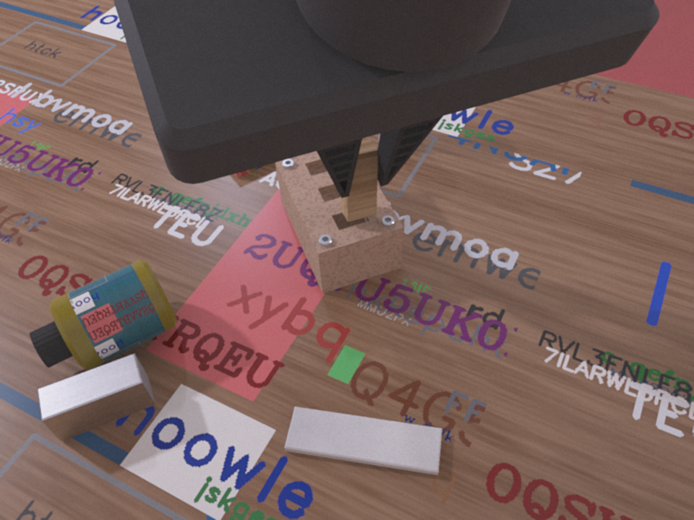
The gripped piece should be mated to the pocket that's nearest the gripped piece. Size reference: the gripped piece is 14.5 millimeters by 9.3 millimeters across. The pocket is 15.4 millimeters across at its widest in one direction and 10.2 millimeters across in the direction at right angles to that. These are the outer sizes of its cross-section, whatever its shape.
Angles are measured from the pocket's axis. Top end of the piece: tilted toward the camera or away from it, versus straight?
Away
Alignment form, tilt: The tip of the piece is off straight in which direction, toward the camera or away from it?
The tip is off straight by 7° toward the camera.
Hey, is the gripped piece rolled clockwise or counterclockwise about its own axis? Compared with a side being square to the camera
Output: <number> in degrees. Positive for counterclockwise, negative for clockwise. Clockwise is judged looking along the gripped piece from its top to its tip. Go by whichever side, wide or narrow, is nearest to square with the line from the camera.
21
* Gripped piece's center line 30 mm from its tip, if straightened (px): (357, 163)
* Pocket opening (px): (350, 218)
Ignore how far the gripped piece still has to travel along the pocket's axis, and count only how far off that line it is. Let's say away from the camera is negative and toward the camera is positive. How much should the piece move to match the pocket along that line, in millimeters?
+1.6 mm
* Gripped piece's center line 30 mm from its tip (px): (358, 158)
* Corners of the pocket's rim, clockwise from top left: (331, 215), (361, 206), (369, 220), (339, 230)
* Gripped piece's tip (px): (358, 212)
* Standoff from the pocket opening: 2.2 mm
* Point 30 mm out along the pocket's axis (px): (348, 170)
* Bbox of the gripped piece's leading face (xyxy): [340, 203, 376, 221]
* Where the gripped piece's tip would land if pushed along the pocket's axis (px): (358, 215)
